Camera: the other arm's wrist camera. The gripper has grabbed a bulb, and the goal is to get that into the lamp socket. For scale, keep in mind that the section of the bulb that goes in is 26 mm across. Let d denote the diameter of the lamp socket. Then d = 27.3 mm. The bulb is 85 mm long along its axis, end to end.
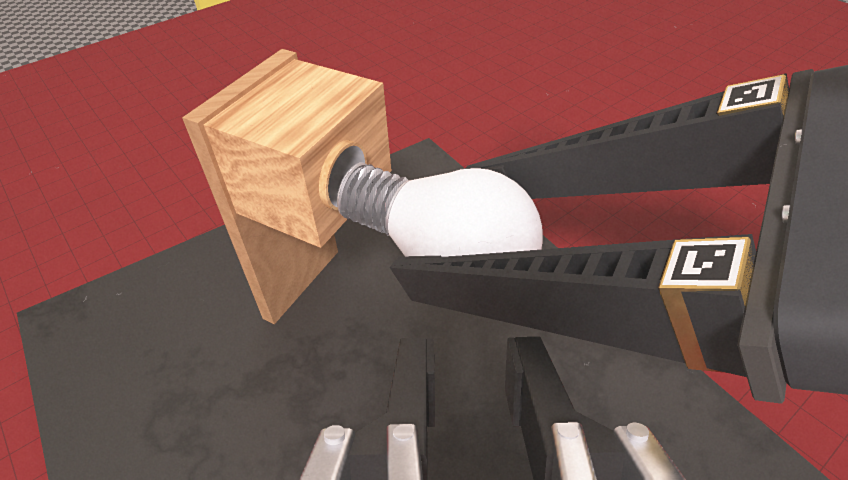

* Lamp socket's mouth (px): [347, 176]
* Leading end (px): [352, 189]
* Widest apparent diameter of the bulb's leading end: 54 px
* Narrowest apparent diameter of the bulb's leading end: 26 px
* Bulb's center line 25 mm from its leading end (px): [402, 208]
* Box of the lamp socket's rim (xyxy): [328, 145, 364, 207]
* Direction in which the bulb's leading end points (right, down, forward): [-0.87, -0.35, 0.34]
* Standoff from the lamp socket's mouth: 1.8 mm
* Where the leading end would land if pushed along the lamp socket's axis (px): [349, 188]
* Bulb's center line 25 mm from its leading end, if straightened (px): [402, 207]

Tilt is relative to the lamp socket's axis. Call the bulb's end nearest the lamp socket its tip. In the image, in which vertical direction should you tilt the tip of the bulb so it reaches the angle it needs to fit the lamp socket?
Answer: Down

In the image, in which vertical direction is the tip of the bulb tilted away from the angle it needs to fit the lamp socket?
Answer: Up

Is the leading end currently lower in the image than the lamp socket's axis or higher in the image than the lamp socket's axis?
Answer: Lower

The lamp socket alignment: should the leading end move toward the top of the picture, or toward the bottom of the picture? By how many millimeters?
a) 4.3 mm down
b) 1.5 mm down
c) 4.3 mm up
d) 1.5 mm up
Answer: c

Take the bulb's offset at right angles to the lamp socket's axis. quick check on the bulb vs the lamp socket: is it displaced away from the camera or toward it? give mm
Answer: away from the camera, 4.8 mm

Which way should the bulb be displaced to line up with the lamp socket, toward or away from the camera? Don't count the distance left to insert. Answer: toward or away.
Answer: toward
